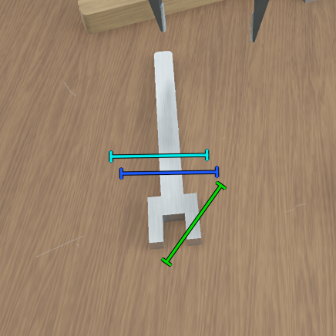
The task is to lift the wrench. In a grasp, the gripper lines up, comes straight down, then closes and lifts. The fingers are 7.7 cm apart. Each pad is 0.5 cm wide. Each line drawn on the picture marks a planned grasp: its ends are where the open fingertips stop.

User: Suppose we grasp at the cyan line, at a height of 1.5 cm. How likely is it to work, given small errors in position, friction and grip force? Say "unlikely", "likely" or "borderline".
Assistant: unlikely
